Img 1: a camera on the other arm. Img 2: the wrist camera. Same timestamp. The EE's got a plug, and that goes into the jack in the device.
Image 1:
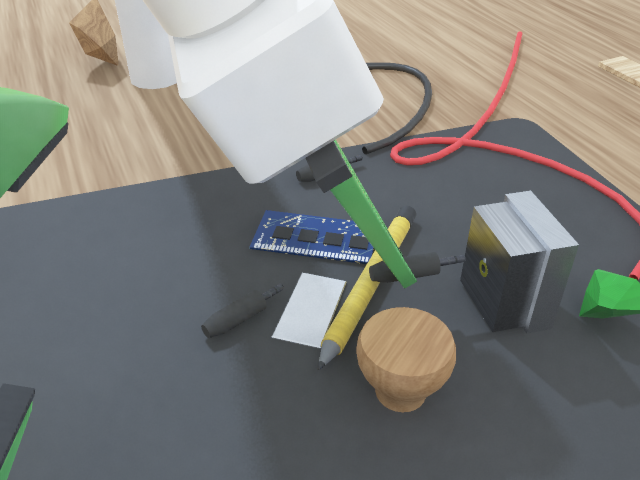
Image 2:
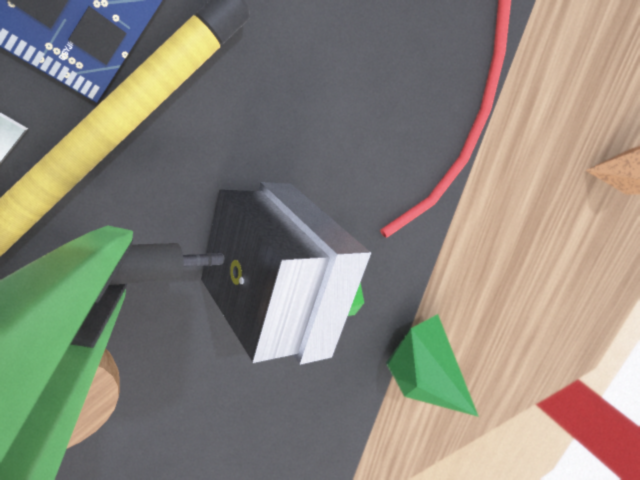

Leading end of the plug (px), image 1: (464, 258)
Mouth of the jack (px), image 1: (483, 268)
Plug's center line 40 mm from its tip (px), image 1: (382, 271)
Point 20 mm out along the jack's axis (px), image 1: (442, 275)
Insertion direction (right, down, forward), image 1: [0.97, -0.15, 0.19]
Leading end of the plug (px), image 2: (222, 258)
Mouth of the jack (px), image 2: (235, 272)
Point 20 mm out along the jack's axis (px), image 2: (174, 277)
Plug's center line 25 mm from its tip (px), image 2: (137, 263)
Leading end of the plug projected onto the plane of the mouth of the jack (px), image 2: (242, 257)
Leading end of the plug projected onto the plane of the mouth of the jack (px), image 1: (477, 256)

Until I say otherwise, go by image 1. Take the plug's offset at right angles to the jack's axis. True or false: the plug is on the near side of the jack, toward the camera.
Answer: False

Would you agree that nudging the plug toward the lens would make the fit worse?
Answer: No

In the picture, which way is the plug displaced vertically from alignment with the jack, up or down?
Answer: Up

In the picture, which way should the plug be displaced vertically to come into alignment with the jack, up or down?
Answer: Down

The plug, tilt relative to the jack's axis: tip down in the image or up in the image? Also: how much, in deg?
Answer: 0°
